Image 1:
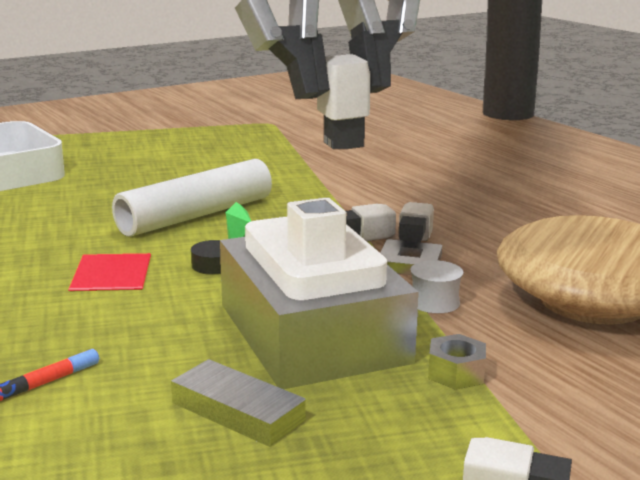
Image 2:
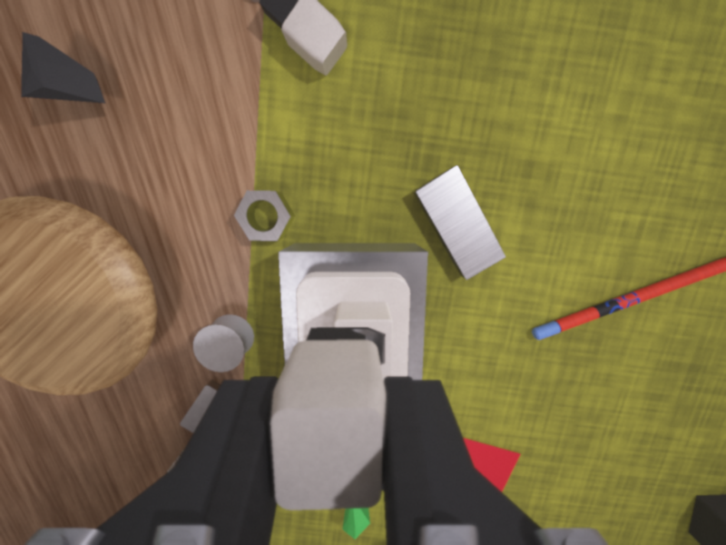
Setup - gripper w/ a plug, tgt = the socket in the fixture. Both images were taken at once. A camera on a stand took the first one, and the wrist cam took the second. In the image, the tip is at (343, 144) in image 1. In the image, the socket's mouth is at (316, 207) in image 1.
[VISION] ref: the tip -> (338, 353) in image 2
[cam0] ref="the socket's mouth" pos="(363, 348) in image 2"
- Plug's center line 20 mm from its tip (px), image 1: (343, 100)
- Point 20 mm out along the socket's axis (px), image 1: (316, 166)
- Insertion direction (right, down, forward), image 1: [-0.01, 0.93, 0.36]
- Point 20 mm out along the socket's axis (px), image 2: (364, 375)
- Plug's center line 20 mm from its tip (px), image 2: (334, 395)
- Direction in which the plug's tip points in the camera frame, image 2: [-0.03, -0.20, 0.98]
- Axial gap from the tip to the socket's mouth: 34 mm
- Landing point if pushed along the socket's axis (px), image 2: (344, 313)
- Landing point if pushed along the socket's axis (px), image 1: (341, 215)
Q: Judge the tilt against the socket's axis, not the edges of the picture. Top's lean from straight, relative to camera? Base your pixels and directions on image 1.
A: 2° toward the camera.
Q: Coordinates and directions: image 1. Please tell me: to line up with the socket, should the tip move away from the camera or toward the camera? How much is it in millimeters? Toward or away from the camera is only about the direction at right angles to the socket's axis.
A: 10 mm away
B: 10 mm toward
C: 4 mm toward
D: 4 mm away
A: A
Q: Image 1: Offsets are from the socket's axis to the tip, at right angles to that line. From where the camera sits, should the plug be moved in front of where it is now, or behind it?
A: behind
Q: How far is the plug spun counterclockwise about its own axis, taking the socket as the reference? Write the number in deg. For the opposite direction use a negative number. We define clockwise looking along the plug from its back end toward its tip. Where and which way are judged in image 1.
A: 0
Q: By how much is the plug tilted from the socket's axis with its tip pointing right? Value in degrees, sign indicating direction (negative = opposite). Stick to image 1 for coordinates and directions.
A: 1
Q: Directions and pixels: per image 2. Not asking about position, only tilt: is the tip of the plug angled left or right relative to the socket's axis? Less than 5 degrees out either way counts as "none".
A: none
